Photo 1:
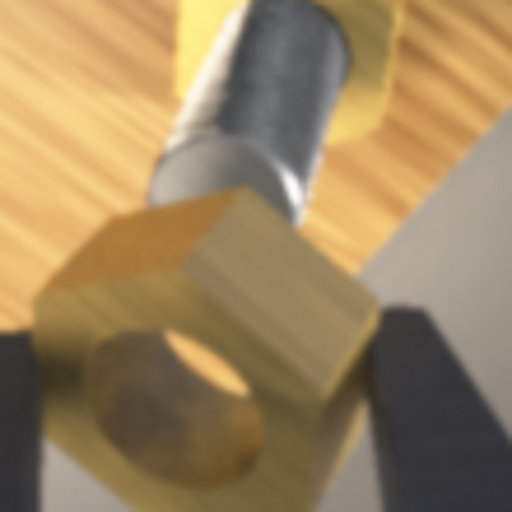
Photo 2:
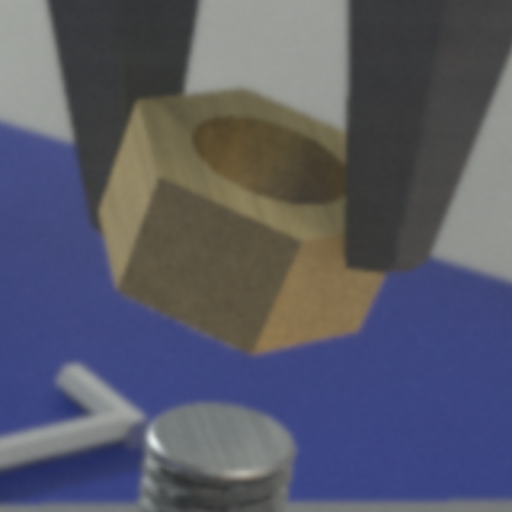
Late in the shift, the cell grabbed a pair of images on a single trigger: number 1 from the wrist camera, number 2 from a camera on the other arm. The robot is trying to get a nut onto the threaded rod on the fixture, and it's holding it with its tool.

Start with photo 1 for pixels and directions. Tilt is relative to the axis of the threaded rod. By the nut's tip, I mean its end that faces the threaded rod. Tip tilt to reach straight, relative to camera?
8° away from the camera.

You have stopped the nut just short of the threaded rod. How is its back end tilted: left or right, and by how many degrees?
Left, 12°

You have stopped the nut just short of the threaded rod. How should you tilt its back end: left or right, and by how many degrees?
Right, 12°

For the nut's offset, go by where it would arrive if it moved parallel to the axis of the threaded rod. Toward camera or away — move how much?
0.6 mm toward the camera.

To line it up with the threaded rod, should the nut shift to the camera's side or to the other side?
the camera's side

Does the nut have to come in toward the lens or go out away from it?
in

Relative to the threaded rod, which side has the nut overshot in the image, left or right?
Right

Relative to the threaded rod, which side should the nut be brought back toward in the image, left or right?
Left
